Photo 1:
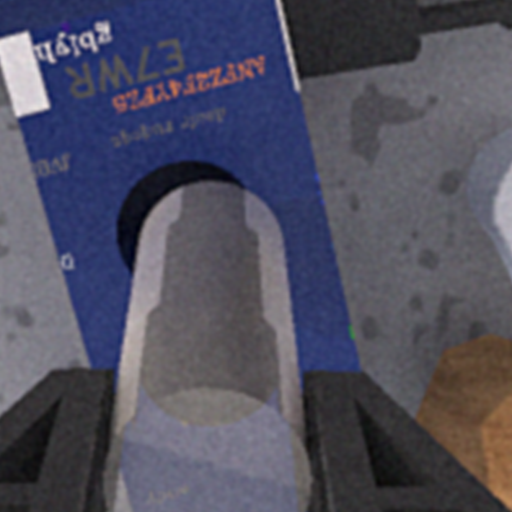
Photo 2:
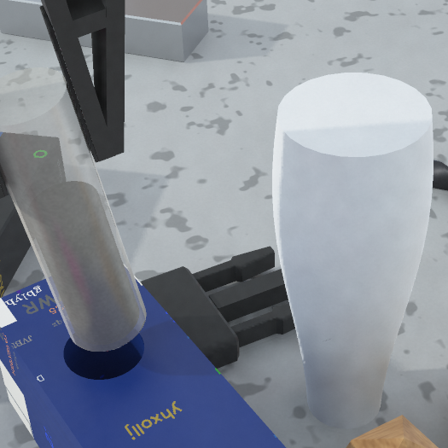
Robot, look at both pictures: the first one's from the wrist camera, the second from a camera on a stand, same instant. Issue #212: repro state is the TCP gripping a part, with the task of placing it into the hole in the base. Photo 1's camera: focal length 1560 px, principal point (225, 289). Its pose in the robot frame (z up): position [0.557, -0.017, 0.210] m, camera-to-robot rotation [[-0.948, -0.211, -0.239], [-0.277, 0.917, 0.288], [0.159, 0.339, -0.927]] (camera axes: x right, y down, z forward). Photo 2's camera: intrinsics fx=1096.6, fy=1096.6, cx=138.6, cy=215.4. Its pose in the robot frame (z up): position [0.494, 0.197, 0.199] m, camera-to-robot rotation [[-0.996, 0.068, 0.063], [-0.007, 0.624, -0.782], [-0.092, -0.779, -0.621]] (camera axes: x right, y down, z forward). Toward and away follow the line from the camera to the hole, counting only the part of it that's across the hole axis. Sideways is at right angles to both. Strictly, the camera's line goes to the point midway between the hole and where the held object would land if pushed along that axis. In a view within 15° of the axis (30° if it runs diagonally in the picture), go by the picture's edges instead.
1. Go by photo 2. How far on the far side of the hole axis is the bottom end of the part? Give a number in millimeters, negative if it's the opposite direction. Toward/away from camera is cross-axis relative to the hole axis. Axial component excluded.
0.1

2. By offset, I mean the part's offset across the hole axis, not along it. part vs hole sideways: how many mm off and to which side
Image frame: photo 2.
1.8 mm, right

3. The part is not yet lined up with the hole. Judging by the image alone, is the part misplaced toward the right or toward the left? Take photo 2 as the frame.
Toward the right

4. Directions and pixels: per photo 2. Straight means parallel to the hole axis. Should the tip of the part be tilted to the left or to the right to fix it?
The tip should be tilted to the left.

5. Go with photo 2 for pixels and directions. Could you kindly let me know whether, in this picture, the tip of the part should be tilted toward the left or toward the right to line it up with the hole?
The tip should be tilted toward the left.

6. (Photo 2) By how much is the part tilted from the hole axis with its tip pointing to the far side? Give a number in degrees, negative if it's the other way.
1

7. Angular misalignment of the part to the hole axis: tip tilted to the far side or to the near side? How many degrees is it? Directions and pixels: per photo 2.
1 deg to the far side
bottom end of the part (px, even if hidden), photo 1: (211, 248)
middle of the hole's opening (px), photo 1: (187, 230)
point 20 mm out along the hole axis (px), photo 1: (212, 285)
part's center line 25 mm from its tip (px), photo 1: (210, 326)
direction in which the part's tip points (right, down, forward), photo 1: [0.00, -0.34, 0.94]
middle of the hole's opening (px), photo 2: (103, 349)
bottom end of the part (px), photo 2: (108, 324)
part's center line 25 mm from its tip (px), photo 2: (75, 238)
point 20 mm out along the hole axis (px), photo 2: (92, 280)
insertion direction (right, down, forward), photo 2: [0.09, 0.78, 0.62]
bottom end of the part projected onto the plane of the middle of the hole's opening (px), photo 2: (112, 347)
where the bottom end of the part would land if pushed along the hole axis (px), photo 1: (202, 230)

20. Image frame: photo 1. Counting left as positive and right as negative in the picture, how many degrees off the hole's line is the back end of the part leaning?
8°

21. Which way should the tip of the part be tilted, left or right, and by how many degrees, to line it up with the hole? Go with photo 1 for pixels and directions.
Left, 8 degrees
